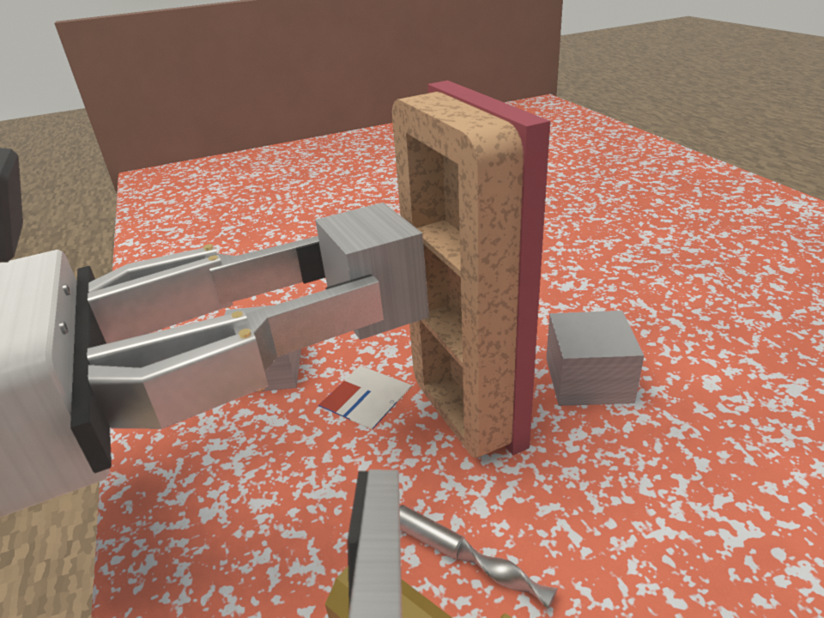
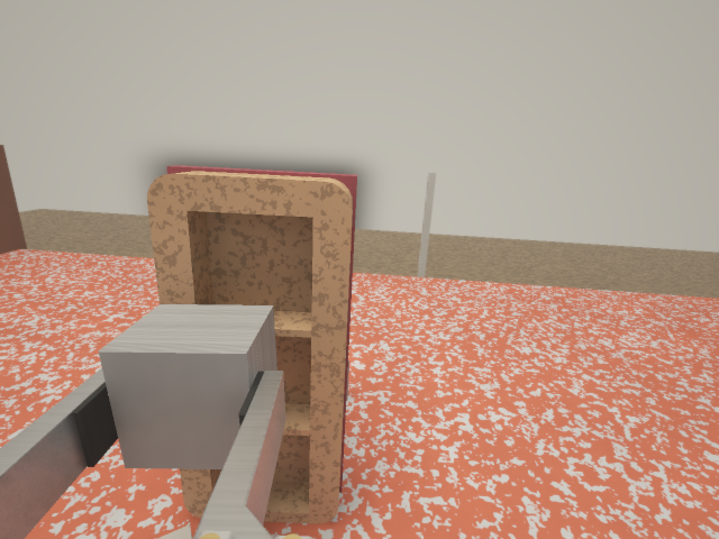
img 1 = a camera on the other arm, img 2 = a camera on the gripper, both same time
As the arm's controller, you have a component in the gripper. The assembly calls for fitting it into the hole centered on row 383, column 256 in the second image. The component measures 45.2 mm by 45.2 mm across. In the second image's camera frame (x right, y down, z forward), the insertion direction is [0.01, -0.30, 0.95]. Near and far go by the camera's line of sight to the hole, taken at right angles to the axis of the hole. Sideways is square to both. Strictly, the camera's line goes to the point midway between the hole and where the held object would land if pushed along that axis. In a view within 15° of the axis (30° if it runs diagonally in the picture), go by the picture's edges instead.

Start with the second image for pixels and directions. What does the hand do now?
Roll the component 2.3° clockwise, as seen from its tail end. Move the component 19.0 mm to the right and 14.3 mm further from the camera. Then push it straight in.
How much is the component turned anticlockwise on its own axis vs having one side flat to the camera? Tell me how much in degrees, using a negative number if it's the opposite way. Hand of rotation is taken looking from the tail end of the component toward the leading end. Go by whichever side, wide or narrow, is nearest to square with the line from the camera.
34.7
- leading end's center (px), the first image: (406, 258)
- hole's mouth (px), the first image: (437, 297)
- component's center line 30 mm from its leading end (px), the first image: (350, 274)
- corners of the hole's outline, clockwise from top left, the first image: (413, 234), (460, 277), (462, 363), (418, 314)
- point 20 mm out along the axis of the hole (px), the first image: (402, 309)
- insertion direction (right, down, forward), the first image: [0.90, -0.29, 0.33]
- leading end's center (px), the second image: (222, 354)
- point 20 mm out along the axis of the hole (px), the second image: (243, 412)
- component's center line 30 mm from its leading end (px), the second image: (191, 400)
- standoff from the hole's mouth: 11.3 mm
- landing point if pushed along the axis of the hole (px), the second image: (231, 341)
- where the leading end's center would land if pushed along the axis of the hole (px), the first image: (426, 252)
